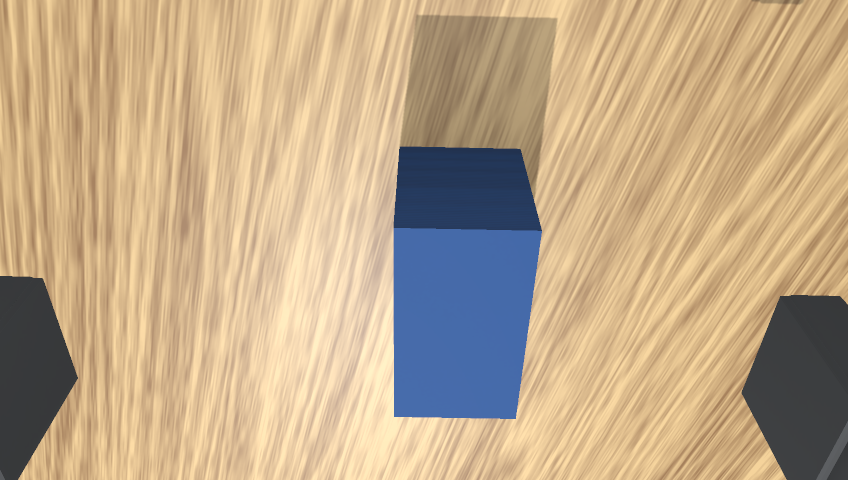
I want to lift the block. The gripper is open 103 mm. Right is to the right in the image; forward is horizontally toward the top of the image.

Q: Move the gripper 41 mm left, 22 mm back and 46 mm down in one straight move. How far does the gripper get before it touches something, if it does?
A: About 49 mm

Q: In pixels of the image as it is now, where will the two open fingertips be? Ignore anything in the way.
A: (0, 269) and (464, 280)

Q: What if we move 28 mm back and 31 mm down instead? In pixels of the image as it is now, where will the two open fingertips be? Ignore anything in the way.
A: (168, 336) and (662, 347)

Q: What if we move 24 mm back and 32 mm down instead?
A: (166, 315) and (664, 326)
